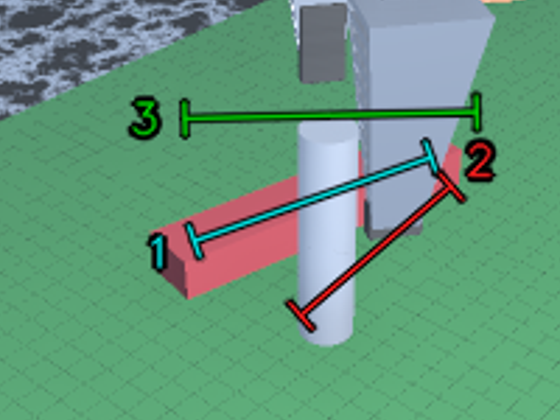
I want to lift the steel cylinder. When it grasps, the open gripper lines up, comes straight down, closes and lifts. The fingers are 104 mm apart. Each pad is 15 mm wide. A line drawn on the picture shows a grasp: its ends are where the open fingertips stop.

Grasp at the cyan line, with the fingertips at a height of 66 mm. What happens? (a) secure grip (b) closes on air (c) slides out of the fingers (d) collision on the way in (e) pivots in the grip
a
